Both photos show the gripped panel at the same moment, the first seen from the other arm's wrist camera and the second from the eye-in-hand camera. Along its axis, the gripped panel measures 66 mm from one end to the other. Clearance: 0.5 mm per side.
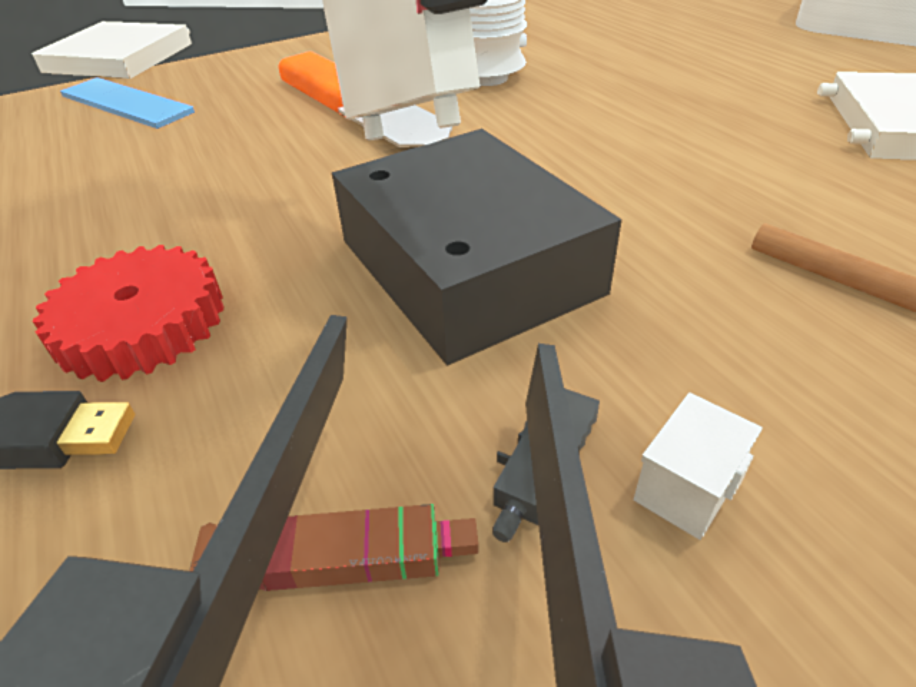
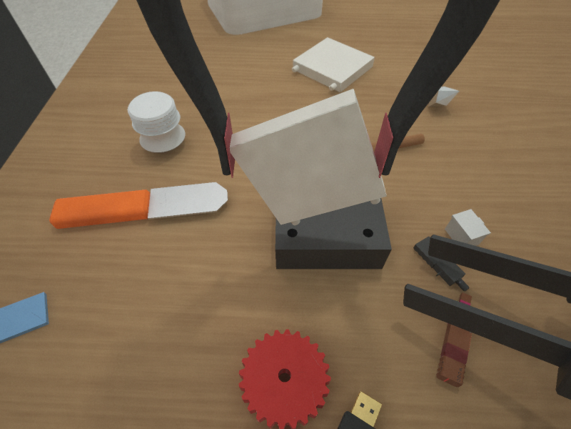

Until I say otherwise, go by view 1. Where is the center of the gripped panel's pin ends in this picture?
(407, 134)
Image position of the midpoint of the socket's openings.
(415, 208)
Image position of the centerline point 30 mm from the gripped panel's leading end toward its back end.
(385, 5)
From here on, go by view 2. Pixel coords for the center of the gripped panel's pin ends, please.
(334, 212)
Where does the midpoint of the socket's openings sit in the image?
(330, 232)
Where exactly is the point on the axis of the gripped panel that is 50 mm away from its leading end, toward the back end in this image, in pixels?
(301, 146)
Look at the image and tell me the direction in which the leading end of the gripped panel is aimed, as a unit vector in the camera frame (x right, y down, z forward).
[0.40, 0.61, 0.68]
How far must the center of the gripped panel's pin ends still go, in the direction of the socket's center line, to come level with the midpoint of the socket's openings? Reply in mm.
22 mm
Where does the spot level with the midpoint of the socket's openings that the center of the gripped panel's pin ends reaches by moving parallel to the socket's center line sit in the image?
(330, 233)
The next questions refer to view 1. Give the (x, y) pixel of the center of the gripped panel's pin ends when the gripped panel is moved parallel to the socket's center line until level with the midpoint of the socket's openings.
(414, 209)
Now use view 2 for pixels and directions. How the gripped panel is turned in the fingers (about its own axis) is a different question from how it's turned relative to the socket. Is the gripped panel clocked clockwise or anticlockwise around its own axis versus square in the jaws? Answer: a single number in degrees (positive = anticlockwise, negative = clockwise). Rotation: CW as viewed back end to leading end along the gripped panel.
-1
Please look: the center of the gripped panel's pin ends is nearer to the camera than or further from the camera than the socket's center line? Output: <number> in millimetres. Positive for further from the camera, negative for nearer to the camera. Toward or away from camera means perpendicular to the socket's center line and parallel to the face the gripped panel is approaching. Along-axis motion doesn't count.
0
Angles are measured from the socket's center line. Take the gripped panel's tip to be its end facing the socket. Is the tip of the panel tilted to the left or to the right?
The tip is tilted to the right.
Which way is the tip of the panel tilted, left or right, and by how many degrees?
Right, 25 degrees
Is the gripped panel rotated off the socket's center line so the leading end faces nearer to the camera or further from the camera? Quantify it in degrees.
0°
